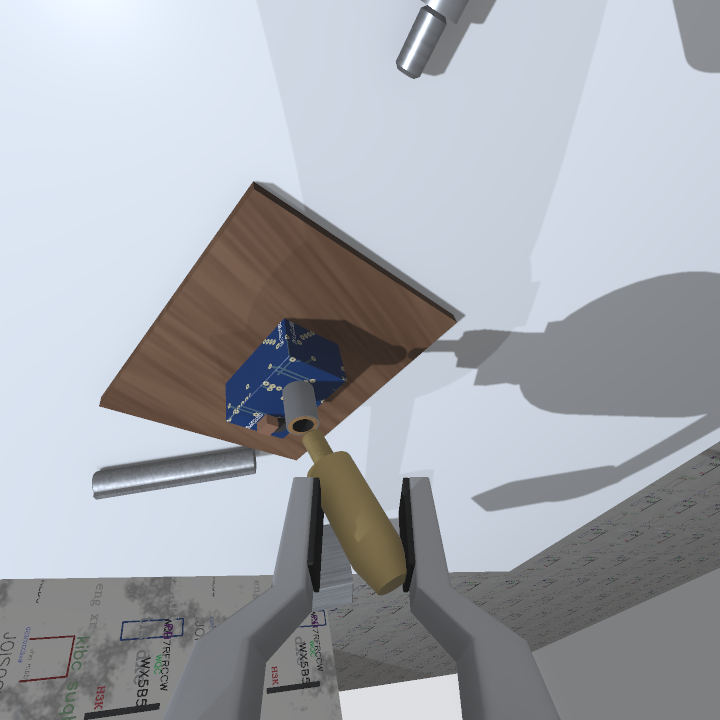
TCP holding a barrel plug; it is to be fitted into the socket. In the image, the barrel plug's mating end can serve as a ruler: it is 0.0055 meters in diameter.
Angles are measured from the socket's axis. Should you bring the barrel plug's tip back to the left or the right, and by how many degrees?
The right, 17°
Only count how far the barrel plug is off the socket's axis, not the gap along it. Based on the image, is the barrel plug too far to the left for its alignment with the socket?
No
